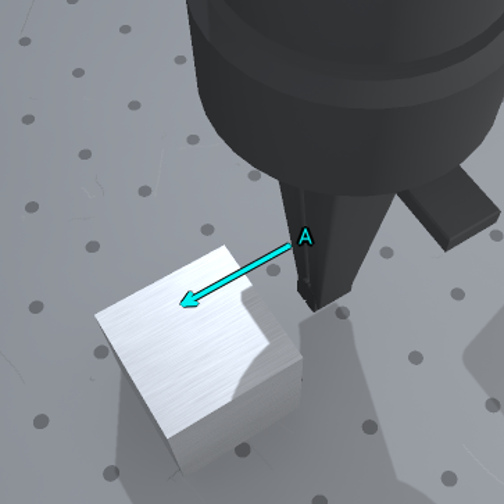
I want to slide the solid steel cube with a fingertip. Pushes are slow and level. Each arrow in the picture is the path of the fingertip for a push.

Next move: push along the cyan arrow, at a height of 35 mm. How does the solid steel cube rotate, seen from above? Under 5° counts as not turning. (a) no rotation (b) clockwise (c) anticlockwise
c

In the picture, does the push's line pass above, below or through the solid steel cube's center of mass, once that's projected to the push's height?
Above it

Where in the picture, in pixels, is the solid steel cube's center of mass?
[204, 364]
